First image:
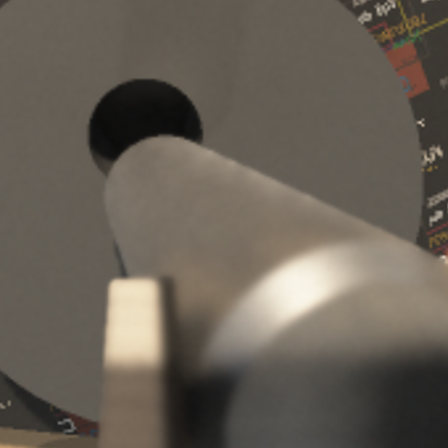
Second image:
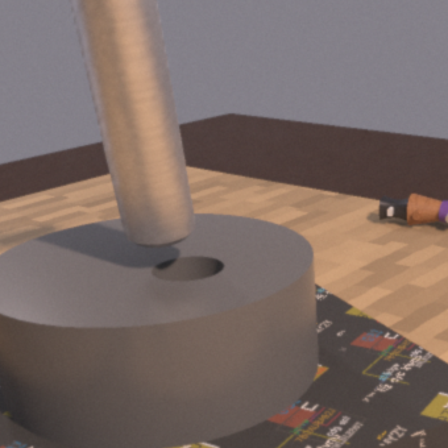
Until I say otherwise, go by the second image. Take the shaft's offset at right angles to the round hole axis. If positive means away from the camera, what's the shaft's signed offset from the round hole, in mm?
+7 mm
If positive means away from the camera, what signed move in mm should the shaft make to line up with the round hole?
-7 mm
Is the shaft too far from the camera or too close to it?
Too far from the camera, by 7 mm.
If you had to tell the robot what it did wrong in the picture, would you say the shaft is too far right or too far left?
I'd say it's too far left.
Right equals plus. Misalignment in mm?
-6 mm
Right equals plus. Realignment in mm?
6 mm
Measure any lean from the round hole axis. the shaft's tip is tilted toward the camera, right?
no
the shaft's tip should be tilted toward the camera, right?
yes
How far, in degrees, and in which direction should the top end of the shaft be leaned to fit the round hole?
3° to the right
